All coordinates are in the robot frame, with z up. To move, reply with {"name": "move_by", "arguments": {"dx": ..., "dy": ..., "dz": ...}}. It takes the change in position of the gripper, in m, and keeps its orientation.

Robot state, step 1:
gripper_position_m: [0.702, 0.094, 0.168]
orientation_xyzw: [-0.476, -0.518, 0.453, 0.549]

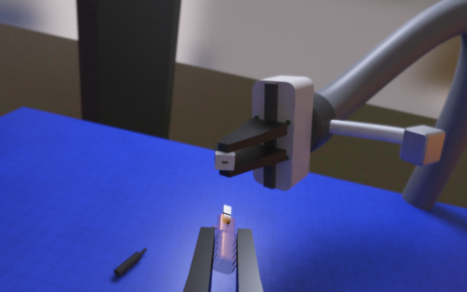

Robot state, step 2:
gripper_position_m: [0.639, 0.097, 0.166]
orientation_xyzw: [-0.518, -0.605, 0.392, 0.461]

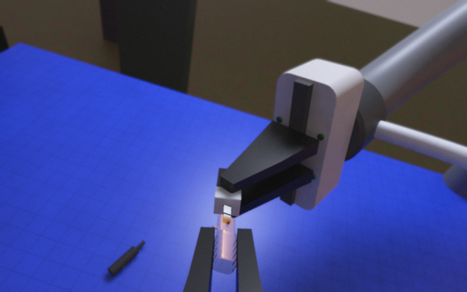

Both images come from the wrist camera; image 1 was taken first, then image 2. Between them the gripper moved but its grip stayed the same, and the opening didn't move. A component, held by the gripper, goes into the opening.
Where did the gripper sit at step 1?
[0.702, 0.094, 0.168]
